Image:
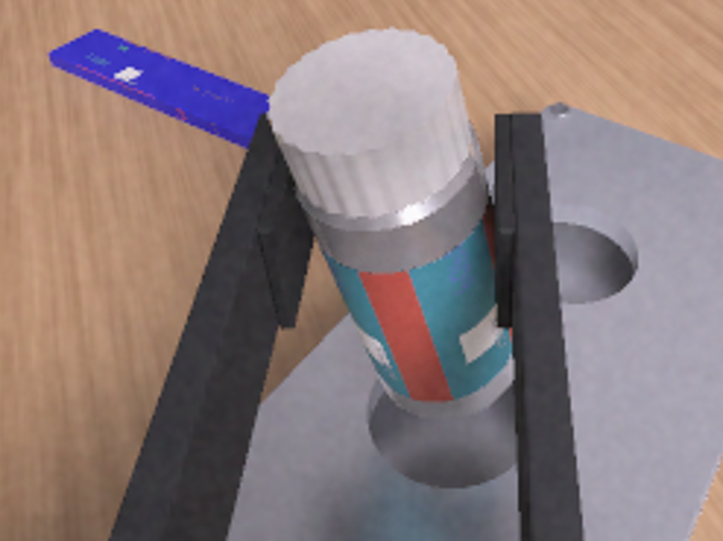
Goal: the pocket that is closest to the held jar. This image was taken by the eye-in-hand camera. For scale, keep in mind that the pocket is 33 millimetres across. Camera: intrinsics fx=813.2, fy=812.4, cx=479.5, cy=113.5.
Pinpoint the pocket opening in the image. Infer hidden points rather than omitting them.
(453, 406)
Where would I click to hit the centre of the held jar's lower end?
(451, 356)
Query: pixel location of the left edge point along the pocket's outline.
(367, 407)
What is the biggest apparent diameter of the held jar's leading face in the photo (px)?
125
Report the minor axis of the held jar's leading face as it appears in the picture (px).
107
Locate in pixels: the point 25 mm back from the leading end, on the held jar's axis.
(425, 278)
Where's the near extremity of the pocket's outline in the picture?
(452, 488)
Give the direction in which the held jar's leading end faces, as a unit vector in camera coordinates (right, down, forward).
[0.16, 0.74, 0.66]
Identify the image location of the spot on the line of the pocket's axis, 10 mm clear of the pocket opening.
(453, 374)
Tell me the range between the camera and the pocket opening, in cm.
16.7 cm
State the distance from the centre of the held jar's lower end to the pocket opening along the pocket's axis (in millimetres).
8
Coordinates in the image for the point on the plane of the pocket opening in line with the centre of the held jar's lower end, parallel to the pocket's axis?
(451, 381)
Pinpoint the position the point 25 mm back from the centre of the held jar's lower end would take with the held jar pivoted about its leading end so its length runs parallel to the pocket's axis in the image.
(452, 265)
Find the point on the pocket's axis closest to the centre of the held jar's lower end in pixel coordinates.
(453, 381)
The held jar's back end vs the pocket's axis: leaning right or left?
left
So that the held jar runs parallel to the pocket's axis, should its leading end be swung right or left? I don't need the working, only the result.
left
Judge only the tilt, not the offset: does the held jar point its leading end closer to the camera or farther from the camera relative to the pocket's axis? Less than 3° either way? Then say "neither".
farther
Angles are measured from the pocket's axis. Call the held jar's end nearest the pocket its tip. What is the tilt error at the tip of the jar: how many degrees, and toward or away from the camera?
6° away from the camera
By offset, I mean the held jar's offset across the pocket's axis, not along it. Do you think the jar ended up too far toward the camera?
No
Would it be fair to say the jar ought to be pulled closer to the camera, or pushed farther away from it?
pulled
